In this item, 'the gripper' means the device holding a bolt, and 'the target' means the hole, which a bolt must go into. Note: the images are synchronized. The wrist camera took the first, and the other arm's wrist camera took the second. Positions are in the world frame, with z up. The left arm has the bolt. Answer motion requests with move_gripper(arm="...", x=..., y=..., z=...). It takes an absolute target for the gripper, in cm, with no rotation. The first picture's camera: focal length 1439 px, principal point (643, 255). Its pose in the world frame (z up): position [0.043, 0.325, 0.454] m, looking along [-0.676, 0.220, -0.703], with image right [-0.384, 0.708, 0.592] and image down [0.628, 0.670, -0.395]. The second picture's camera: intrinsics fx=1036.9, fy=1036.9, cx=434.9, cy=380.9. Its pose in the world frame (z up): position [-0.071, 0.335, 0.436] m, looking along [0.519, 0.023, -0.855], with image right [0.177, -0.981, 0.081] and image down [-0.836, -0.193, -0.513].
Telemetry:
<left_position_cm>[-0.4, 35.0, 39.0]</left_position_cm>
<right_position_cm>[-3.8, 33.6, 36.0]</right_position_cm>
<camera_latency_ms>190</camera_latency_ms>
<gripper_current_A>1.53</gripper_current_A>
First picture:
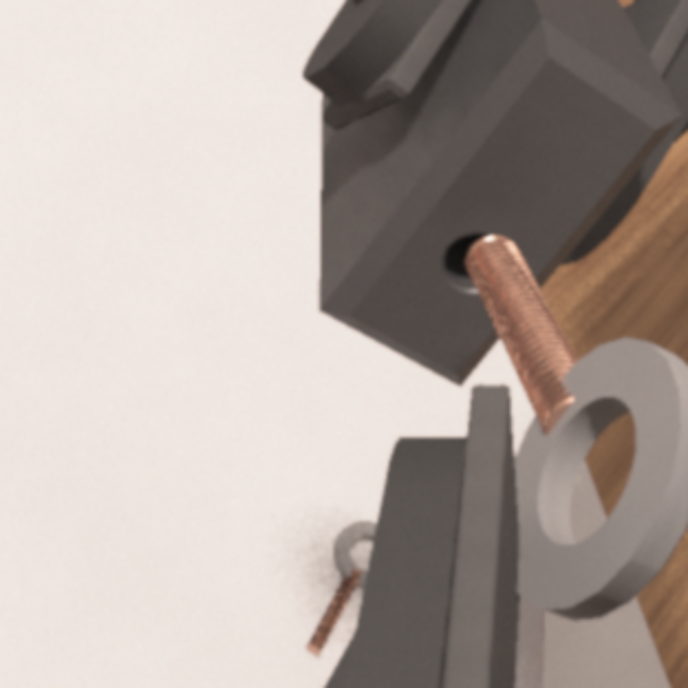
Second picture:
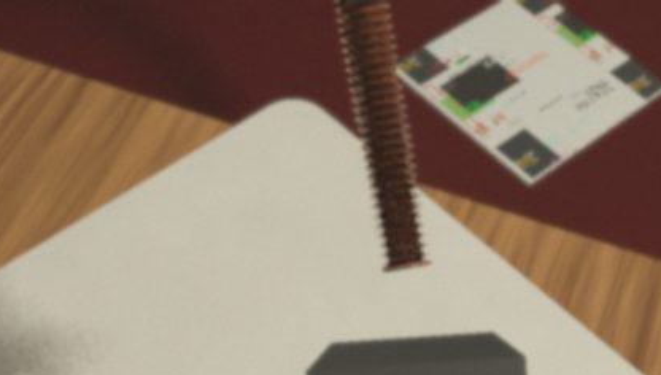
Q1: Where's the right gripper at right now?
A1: [-3.8, 33.6, 36.0]
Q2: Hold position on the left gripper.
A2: move_gripper(arm="left", x=-0.4, y=35.0, z=39.0)
